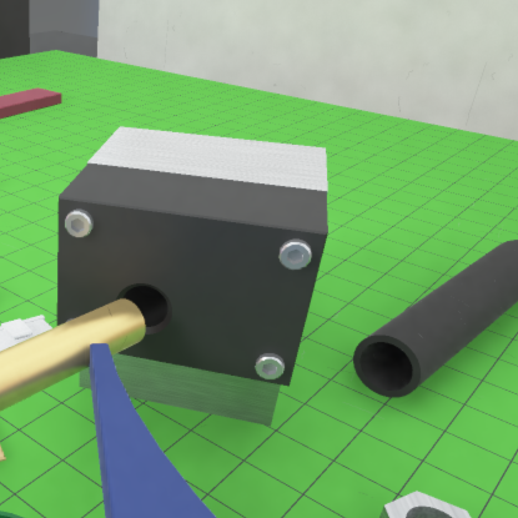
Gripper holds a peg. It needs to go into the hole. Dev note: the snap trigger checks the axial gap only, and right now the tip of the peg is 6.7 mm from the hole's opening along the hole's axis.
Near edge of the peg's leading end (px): [133, 303]
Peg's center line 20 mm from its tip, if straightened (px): [106, 368]
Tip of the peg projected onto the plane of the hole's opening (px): [134, 307]
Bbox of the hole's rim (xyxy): [120, 288, 166, 329]
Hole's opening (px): [143, 309]
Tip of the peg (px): [127, 321]
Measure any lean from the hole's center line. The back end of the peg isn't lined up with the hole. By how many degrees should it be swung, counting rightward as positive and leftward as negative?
+30°
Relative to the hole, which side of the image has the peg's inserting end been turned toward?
Right
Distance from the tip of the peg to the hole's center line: 0.0023 m
